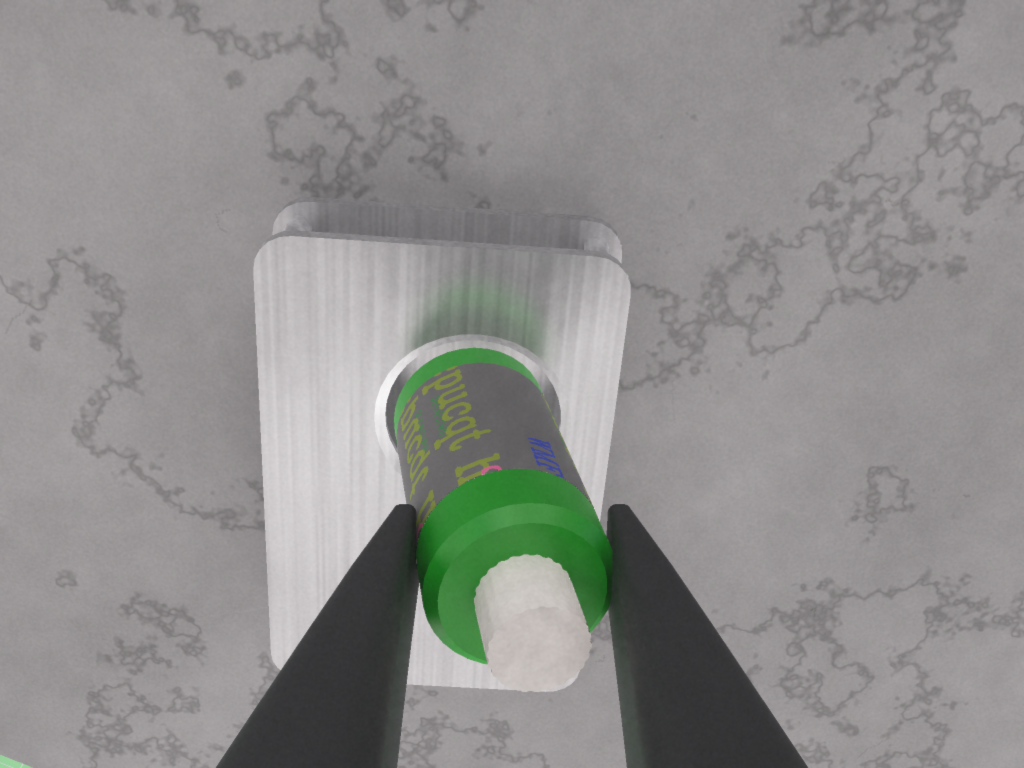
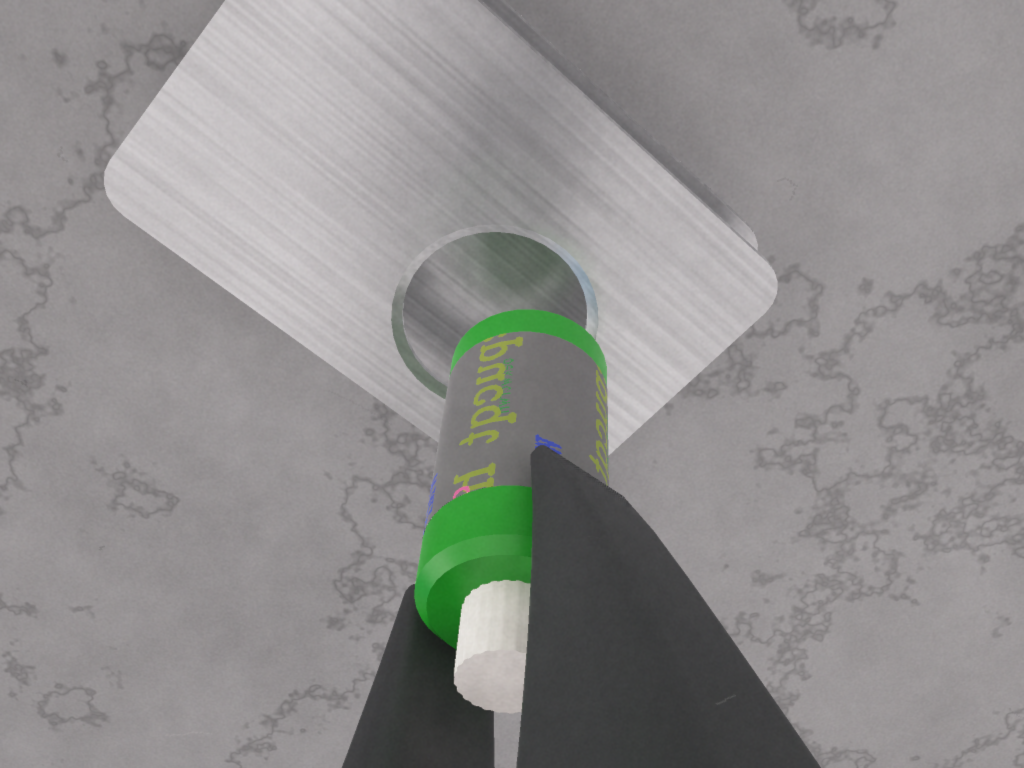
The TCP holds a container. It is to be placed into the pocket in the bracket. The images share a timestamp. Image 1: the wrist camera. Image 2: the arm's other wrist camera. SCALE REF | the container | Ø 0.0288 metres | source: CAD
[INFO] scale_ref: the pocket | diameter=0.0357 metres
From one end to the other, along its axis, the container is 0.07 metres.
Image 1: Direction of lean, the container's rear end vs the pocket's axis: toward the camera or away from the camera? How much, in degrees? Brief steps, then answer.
If it were straight, the container would be seen about 31° from end-on
It's seen about 28° from end-on
Its rear end leans 31 - 28 = 3° toward the camera, so its leading end points away from the camera
So: Toward, 3 degrees
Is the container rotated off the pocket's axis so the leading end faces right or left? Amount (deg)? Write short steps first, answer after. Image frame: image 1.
Leading end at [468, 412]
50 mm back along its center line: [513, 563]
If it were straight, that would be at [457, 580]
The difference has a component of 55.2 px right
At about 6.65 px/mm, that's 55.2 / 6.65 = 8.3 mm
Its rear end leans asin(8.3 / 50) = 10° that way, so its leading end points left
So: Left, 10 degrees
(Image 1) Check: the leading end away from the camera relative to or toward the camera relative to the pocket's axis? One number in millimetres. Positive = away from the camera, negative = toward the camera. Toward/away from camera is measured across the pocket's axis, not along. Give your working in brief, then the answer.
Image 1: leading end at [468, 412], pocket at [472, 422]
Image 2: leading end at [529, 366], pocket at [494, 322]
Let g be the gap along the axis, d the offset away from image 1's camera, and s the offset to the right in image 1
s ≈ -0.9 mm
In image 1 it looks -1.8 mm out along the axis: 0.52 g + 0.86 d = -1.8
In image 2 it looks 8.1 mm out along the axis: 0.44 g - 0.58 d + 0.69 s = 8.1
Solving: g = 9.5 mm, d = -7.8 mm
So: -7.8
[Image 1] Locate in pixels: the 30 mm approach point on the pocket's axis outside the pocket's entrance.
[467, 509]
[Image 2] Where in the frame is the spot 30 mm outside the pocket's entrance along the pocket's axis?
[493, 401]
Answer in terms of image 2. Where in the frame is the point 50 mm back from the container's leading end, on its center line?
[514, 570]
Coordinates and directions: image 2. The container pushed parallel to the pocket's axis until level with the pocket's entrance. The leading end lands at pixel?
[528, 343]
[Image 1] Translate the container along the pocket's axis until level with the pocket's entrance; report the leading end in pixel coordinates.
[470, 388]
